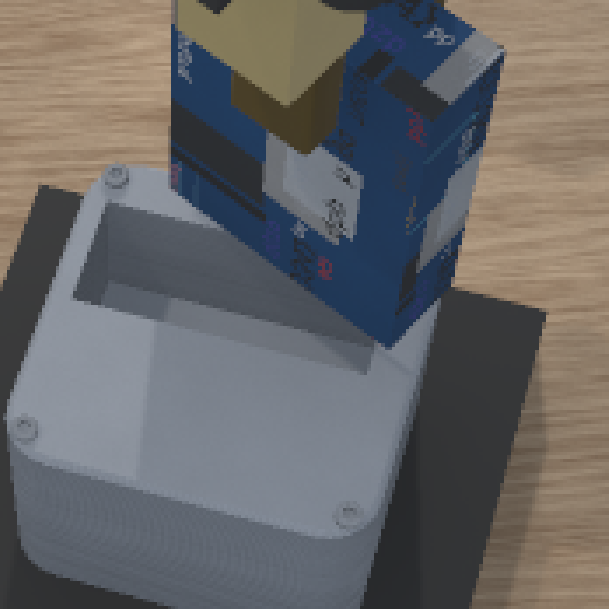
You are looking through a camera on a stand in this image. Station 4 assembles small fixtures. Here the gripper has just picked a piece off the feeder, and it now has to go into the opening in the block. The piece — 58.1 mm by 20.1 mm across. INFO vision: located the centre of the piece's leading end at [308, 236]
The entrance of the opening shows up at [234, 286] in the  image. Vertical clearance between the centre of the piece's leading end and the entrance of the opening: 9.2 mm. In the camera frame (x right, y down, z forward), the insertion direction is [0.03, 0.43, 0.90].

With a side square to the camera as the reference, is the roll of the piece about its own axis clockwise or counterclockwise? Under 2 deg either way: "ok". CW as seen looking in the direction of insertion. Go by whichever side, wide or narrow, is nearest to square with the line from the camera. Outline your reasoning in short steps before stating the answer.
Across its leading end, its midline runs from [201, 158] to [420, 317]
Square to the camera, that would run from [167, 221] to [451, 251]
So it's rolled about 34° clockwise
Answer: Clockwise

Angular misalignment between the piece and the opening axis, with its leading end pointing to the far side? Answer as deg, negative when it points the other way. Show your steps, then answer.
Leading end at [308, 236]
30 mm back along its center line: [319, 152]
If it were straight, that would be at [319, 152]
The difference has a component of 0.0 px to the near side
At about 4.33 px/mm, that's 0.0 / 4.33 = 0.0 mm
Its upper end leans asin(0.0 / 30) = 0° that way
Answer: 0

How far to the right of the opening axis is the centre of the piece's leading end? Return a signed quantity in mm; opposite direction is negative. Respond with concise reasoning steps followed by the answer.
Leading end at [308, 236], opening at [234, 286]
Gap along the axis ≈ 9.2 mm
Pushed straight in, it lands at [306, 260]
Its miss has a component of 68.9 px right
Scale that way ≈ 4.83 px/mm
Offset = 68.9 / 4.83 = 14.3 mm
Answer: 14.3

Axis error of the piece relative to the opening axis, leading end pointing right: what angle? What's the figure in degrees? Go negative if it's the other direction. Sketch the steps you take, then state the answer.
Leading end at [308, 236]
30 mm back along its center line: [319, 152]
If it were straight, that would be at [319, 152]
The difference has a component of 0.0 px right
At about 5.22 px/mm, that's 0.0 / 5.22 = 0.0 mm
Its upper end leans asin(0.0 / 30) = 0° that way
Answer: 0

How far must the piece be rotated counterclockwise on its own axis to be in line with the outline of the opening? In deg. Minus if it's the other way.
25

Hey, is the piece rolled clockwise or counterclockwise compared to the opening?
Clockwise

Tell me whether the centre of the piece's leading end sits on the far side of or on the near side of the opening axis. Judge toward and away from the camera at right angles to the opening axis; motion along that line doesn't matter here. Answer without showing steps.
Far side

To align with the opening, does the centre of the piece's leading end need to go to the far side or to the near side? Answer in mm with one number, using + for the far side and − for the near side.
-7.7
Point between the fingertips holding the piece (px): [336, 62]
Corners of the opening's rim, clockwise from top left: [106, 201], [397, 273], [367, 374], [71, 298]
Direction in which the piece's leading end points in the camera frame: [0.03, 0.43, 0.90]
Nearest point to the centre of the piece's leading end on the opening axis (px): [236, 262]
